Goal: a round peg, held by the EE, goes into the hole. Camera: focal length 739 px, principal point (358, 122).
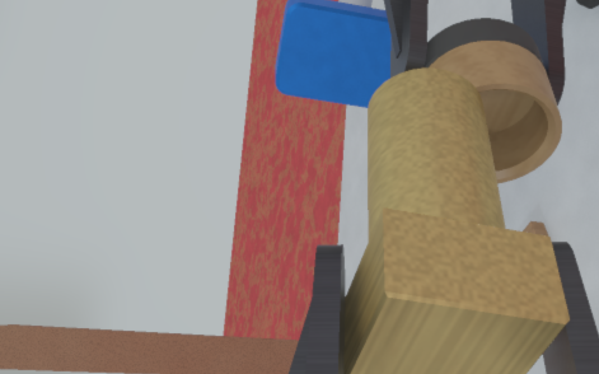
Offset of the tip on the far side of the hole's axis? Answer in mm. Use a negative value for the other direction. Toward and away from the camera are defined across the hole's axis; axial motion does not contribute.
-11
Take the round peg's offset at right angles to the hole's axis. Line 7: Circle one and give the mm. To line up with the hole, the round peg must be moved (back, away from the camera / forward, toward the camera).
Back, away from the camera, 11 mm
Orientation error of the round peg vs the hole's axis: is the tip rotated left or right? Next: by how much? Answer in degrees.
Right, 1°
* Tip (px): (425, 113)
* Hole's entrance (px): (492, 137)
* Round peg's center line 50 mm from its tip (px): (445, 336)
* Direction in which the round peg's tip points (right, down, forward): [0.00, -0.67, 0.74]
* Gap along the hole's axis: 1 mm
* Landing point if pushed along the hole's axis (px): (424, 108)
